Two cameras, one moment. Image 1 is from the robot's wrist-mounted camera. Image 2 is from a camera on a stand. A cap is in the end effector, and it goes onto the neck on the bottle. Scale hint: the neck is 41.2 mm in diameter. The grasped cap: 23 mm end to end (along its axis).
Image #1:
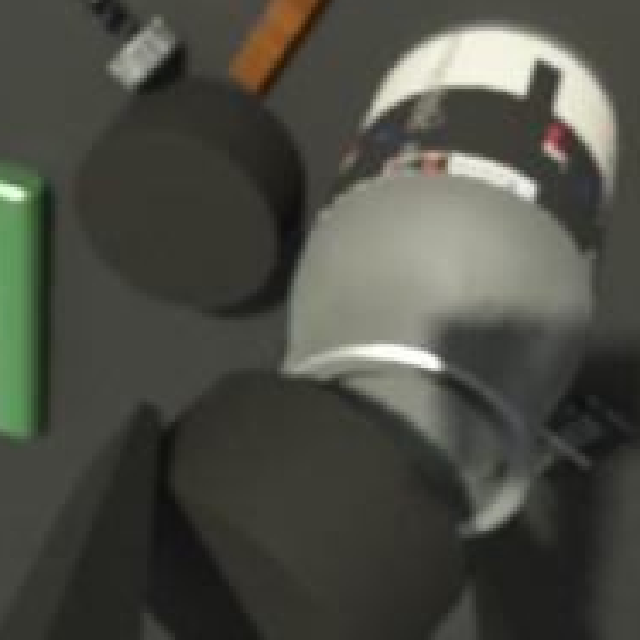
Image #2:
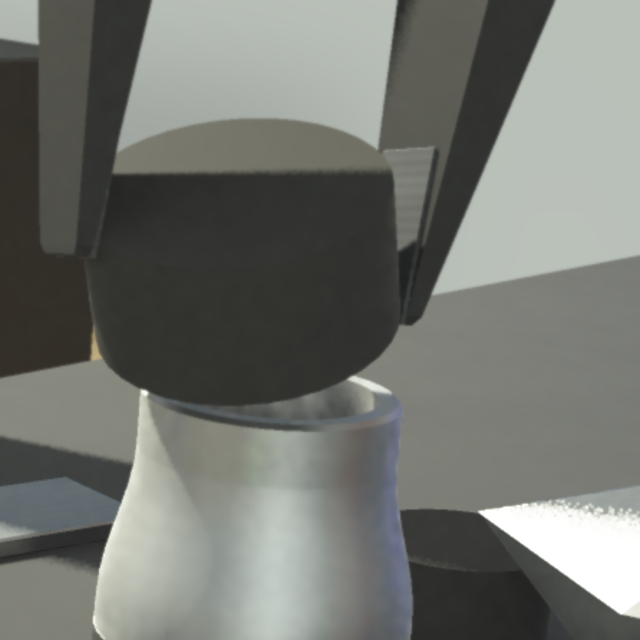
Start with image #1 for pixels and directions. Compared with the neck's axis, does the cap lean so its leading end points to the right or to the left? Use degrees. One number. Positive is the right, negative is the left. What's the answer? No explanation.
20
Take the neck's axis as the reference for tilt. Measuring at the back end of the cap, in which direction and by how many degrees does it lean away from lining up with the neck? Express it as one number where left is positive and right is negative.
+20°
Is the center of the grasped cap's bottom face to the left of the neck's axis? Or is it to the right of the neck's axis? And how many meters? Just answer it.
Left, 0.007 m
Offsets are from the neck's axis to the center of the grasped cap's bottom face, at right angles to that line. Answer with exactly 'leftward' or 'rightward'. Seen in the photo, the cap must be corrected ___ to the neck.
rightward
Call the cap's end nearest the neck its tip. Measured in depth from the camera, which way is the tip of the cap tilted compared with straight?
Toward the camera
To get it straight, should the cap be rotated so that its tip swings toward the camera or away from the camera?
Away from the camera
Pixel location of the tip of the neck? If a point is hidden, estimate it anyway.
(393, 456)
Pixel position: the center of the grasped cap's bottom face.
(328, 499)
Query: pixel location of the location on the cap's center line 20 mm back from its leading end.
(239, 596)
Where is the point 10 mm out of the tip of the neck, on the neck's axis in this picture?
(378, 505)
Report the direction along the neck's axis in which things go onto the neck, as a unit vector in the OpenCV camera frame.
[0.27, -0.69, 0.67]
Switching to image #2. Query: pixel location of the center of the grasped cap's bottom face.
(248, 321)
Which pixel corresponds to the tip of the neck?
(272, 390)
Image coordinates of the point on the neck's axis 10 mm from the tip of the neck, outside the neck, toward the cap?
(278, 328)
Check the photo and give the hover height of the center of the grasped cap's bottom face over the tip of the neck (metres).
0.012 m
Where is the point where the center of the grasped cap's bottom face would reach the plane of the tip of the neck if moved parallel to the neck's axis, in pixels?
(241, 396)
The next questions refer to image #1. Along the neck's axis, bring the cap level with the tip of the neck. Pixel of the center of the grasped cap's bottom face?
(348, 442)
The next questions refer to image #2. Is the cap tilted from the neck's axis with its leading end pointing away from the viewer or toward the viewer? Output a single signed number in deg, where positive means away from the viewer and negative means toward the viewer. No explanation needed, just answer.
20
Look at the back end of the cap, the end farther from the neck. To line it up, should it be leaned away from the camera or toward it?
Away
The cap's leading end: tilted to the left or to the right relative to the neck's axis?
Right
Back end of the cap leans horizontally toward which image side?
Left
